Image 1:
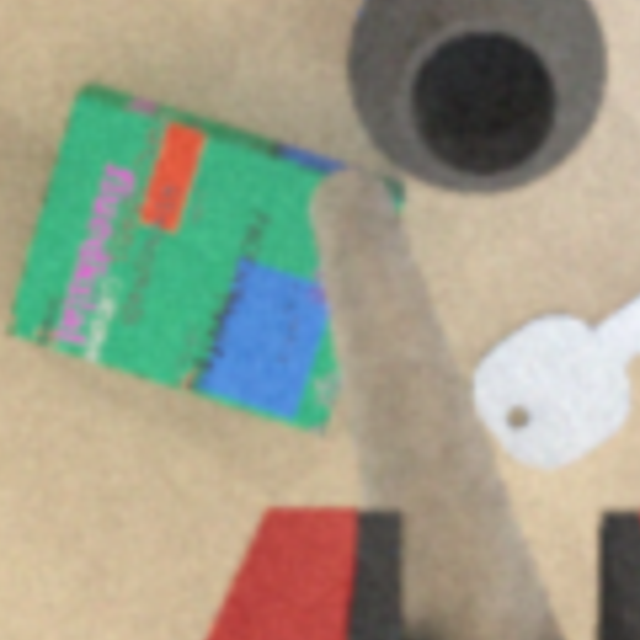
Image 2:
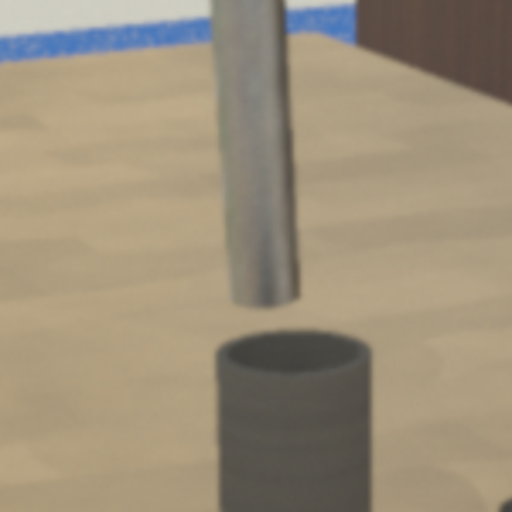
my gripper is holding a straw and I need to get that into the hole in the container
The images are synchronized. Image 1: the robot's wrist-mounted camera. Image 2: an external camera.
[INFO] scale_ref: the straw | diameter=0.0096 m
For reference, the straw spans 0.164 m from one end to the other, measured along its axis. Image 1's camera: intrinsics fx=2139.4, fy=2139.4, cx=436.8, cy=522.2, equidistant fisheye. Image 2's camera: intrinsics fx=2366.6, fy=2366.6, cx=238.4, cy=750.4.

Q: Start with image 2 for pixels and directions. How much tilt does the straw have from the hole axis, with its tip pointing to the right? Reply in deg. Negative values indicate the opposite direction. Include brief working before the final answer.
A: Tip at (265, 295)
30 mm back along its center line: (251, 69)
If it were straight, that would be at (261, 64)
The difference has a component of 9.8 px to the left
At about 7.9 px/mm, that's 9.8 / 7.9 = 1.2 mm
Its back end leans asin(1.2 / 30) = 2° that way, so its tip points to the right
Final answer: 2
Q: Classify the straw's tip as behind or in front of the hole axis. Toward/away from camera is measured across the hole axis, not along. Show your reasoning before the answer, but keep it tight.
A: Tip at (265, 295), hole at (293, 352)
Gap along the axis ≈ 1.9 mm
Pushed straight in, it lands at (265, 309)
Its miss has a component of 43.2 px away from the viewer
Scale that way ≈ 2.26 px/mm
Offset = 43.2 / 2.26 = 19.1 mm
Final answer: Behind
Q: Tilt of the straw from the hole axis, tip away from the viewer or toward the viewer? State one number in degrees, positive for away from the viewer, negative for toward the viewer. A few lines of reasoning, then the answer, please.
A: If it were straight, the straw would be seen about 74° from end-on
It's seen about 69° from end-on
Its back end leans 74 - 69 = 5° toward the viewer, so its tip points away from the viewer
Final answer: 5
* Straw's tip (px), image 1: (351, 209)
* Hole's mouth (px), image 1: (483, 103)
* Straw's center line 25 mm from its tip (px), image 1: (364, 253)
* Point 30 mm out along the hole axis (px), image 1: (489, 143)
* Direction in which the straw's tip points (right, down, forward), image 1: [-0.09, -0.32, 0.94]
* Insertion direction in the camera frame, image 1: [0.00, -0.33, 0.95]
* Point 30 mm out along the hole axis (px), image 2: (291, 110)
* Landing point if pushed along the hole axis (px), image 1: (352, 206)
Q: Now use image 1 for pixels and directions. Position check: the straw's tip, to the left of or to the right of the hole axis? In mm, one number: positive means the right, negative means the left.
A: -15.2
